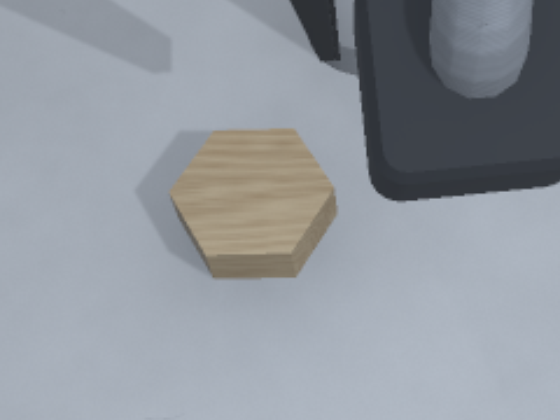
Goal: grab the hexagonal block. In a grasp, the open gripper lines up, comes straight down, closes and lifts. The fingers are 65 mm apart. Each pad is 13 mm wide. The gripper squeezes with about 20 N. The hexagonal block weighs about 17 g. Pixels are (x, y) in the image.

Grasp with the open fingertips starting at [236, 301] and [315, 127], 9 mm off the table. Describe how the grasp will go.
It's held firmly, and lifts cleanly.
